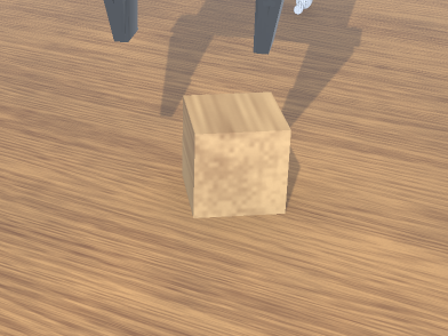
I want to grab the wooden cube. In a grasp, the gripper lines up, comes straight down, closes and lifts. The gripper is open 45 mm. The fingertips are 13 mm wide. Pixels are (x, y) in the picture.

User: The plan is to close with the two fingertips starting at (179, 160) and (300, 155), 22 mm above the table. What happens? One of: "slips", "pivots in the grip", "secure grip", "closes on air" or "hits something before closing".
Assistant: secure grip
